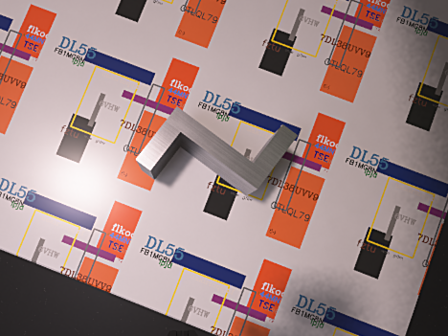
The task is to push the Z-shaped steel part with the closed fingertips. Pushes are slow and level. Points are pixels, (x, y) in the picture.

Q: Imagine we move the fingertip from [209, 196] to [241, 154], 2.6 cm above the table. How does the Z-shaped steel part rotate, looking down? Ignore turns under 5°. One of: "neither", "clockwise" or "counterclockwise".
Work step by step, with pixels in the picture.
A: In the picture, it goes mostly up.
The center of mass is at [213, 154]. Projected to the push's height, it's at [215, 150].
The push's line passes right of the center of mass.
Pushing up, right of the center of mass, turns it counterclockwise.
Answer: counterclockwise
